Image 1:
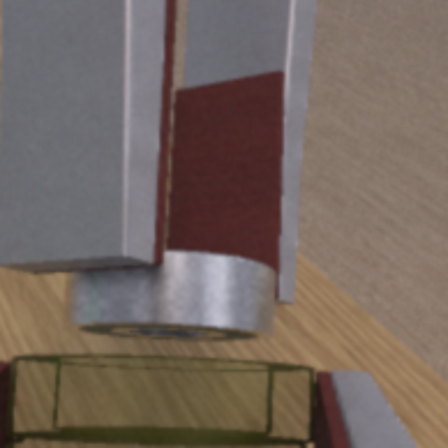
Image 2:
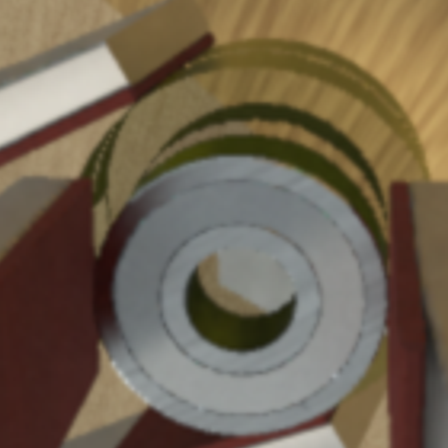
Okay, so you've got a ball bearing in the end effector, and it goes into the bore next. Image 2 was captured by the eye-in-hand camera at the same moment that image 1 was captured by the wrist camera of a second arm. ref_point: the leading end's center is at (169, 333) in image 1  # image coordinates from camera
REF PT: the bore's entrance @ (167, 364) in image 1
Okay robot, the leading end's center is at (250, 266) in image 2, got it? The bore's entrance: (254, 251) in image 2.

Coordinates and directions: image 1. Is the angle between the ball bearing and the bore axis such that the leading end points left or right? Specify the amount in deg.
0°
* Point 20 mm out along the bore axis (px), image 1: (173, 240)
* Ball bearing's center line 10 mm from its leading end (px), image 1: (172, 271)
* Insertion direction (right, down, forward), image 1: [-0.03, 0.99, -0.15]
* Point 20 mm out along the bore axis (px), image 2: (234, 317)
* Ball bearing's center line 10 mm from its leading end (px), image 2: (240, 299)
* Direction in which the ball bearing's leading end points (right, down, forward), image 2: [-0.01, -0.21, 0.98]
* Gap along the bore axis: 5 mm
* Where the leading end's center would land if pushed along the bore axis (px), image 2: (254, 252)
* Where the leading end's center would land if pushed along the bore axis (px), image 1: (167, 364)
